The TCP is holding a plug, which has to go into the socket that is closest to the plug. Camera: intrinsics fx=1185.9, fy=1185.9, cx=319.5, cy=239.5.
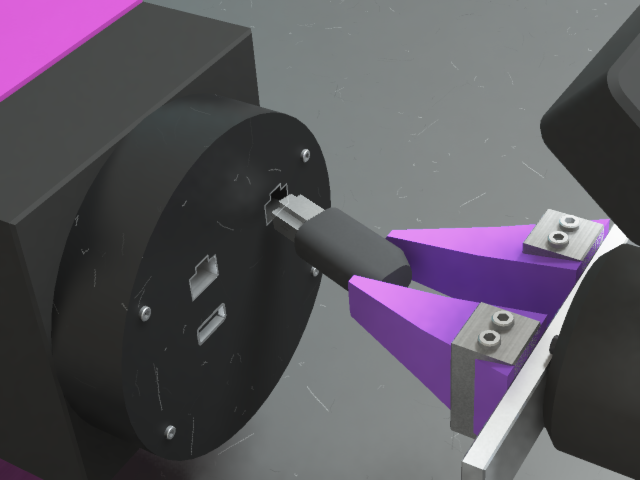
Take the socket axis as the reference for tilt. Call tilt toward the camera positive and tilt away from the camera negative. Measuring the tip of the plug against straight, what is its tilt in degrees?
-16.1°
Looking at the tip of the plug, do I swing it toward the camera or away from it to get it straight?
Toward
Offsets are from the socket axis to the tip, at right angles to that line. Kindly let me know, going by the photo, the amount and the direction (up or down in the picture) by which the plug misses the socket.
Down, 1 mm
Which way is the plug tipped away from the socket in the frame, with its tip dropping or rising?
rising
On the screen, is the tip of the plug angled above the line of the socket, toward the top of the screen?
Yes
